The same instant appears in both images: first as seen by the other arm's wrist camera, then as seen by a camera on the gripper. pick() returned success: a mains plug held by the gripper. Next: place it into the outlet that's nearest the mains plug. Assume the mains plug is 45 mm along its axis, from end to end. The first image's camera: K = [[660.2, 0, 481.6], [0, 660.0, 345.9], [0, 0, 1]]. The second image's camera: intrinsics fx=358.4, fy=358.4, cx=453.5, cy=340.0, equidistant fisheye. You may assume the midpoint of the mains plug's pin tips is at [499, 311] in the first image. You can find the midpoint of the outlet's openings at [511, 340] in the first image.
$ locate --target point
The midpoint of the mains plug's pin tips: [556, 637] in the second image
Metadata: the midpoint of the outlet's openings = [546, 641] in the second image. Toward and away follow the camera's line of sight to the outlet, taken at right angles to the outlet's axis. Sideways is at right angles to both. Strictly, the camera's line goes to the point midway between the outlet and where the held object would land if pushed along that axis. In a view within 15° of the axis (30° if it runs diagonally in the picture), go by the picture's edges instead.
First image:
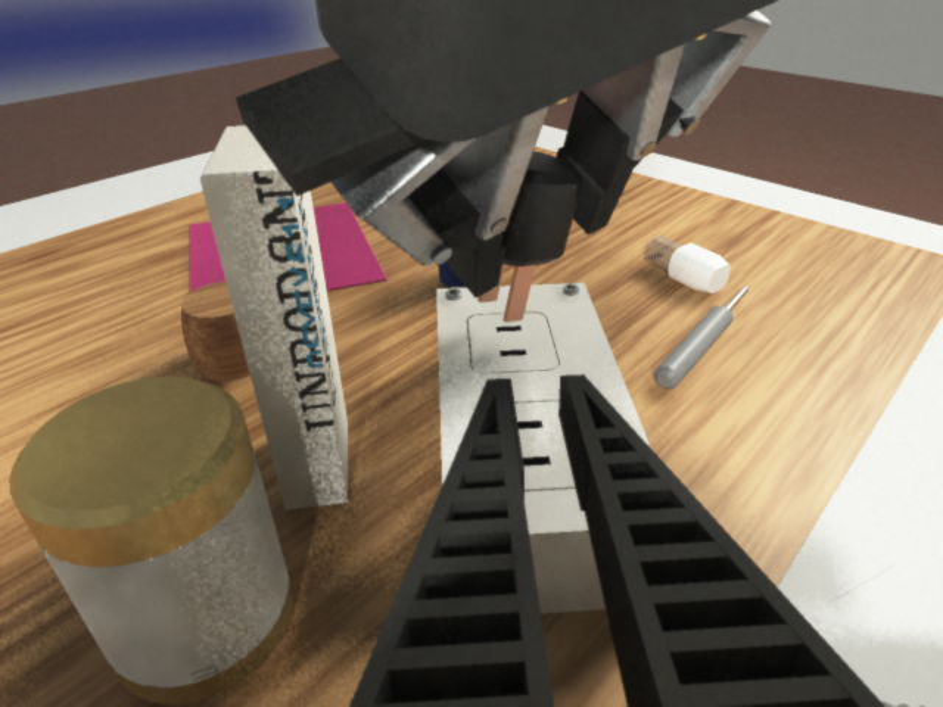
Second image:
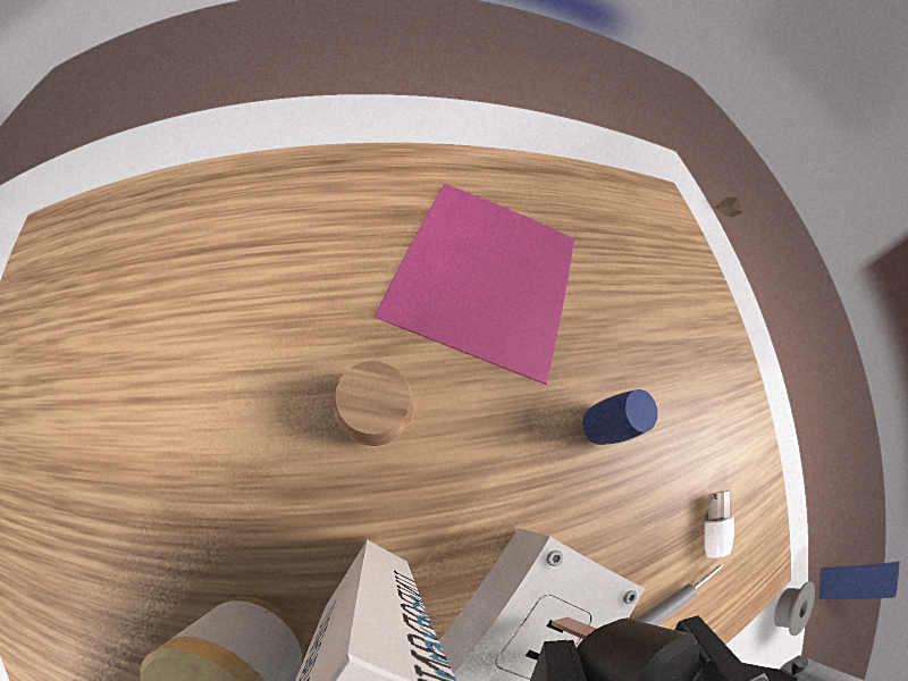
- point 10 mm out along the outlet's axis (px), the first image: [511, 311]
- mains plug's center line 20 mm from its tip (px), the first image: [513, 247]
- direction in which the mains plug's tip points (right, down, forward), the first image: [-0.18, 0.86, 0.48]
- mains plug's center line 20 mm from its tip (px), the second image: [601, 658]
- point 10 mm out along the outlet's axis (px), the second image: [559, 652]
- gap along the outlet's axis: 8 mm
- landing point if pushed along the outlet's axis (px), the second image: [545, 629]
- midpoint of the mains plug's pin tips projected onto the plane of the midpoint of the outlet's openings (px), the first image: [499, 333]
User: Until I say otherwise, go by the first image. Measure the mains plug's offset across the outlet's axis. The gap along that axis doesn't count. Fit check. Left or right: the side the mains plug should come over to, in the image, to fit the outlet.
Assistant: Right
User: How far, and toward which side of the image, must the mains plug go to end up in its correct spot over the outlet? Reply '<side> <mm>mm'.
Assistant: right 3mm
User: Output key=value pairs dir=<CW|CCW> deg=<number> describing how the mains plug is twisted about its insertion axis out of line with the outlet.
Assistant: dir=CCW deg=31
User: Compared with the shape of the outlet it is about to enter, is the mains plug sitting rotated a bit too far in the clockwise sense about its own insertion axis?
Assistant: No
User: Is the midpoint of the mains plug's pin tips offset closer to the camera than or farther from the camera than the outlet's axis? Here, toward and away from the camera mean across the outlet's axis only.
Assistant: farther
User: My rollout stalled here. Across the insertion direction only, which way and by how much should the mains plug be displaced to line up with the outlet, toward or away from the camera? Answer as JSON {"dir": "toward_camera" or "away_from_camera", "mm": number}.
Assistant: {"dir": "toward_camera", "mm": 3}
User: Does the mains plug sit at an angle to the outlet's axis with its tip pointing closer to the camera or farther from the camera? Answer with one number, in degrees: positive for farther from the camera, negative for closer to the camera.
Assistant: -6
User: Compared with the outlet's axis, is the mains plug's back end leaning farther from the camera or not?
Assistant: yes
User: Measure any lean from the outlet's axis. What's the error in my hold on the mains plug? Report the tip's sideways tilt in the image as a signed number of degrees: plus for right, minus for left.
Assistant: -11°
